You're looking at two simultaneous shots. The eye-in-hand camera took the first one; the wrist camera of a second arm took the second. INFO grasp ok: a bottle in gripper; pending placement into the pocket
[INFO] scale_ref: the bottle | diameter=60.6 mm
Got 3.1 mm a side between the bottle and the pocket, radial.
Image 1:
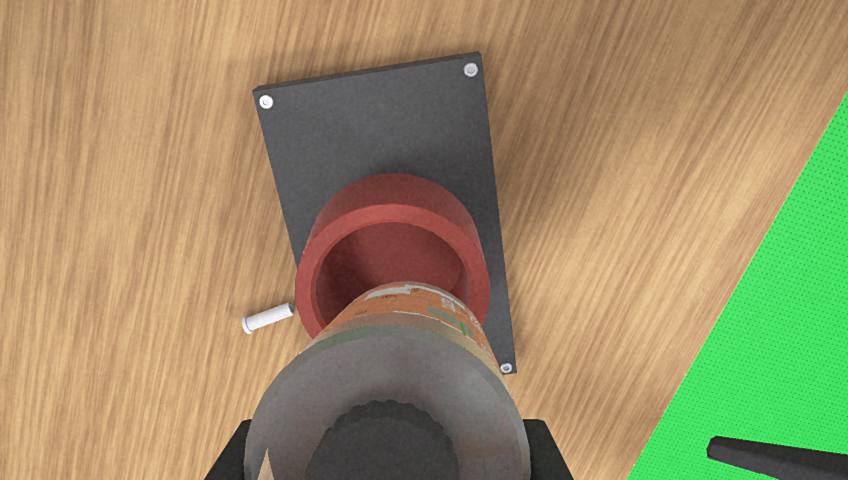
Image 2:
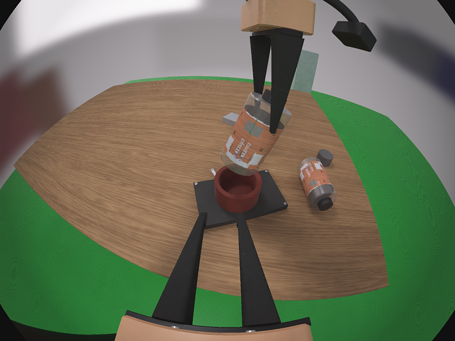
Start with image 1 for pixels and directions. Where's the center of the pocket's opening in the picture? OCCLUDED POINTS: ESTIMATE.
(392, 295)
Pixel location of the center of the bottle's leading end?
(407, 362)
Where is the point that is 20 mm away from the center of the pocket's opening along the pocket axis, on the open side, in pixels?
(391, 319)
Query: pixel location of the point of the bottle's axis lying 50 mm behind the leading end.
(399, 400)
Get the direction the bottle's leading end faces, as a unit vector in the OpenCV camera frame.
[0.02, -0.03, 1.00]
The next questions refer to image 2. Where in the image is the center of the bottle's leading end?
(238, 162)
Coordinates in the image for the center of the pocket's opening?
(238, 179)
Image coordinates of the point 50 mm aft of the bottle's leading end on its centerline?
(253, 135)
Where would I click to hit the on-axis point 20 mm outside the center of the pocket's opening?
(239, 171)
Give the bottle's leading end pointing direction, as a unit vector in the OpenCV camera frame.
[-0.38, 0.72, 0.58]
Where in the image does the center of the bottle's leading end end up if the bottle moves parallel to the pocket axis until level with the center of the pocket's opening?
(236, 182)
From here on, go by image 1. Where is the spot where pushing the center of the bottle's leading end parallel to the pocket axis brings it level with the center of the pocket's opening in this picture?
(407, 302)
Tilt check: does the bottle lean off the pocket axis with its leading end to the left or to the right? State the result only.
right
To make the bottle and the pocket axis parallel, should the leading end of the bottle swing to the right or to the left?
left
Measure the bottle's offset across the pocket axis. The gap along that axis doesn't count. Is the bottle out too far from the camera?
Yes
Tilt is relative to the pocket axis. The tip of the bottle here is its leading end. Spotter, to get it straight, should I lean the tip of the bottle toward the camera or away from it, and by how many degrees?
Toward the camera, 21.1°
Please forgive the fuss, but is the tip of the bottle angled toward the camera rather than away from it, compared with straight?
No
